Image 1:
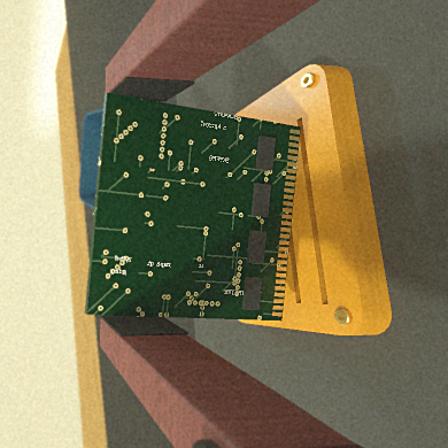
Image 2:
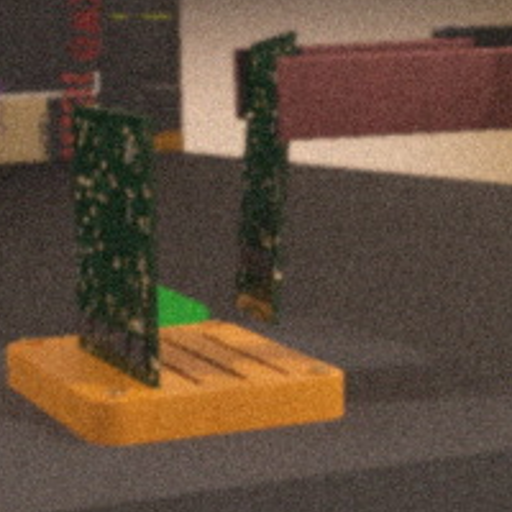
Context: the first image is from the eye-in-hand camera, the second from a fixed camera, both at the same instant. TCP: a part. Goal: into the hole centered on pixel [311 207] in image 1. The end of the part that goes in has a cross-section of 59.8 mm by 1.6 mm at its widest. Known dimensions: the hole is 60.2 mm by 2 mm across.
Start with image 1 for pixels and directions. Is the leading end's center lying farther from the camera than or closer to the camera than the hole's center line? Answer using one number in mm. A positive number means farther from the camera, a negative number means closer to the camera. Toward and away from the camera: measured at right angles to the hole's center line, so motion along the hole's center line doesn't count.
-2.2
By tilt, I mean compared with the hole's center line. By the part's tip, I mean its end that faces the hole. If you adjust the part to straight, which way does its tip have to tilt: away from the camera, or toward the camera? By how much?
Toward the camera, 6 degrees
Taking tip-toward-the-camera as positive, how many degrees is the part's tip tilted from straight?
-6 degrees
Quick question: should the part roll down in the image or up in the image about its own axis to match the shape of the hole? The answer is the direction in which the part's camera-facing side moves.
up
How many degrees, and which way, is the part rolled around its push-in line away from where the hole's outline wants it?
12° clockwise.
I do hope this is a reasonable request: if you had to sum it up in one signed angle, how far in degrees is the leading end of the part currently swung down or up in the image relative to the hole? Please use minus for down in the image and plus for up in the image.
-4°
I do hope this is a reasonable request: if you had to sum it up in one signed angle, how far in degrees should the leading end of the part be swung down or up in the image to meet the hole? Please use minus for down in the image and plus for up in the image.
+4°
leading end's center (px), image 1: (289, 223)
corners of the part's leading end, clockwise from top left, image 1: (296, 131), (301, 130), (282, 317), (278, 316)
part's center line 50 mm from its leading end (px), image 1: (143, 208)
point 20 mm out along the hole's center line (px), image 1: (254, 205)
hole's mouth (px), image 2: (243, 353)
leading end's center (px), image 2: (255, 315)
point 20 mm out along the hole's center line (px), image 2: (241, 268)
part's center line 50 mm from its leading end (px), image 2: (268, 99)
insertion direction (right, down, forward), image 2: [0.02, 1.00, 0.05]
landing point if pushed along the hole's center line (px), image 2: (256, 356)
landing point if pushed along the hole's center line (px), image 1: (317, 224)
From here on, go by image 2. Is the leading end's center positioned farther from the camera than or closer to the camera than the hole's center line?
closer
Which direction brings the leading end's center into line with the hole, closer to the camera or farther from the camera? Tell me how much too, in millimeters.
farther, 5.0 mm
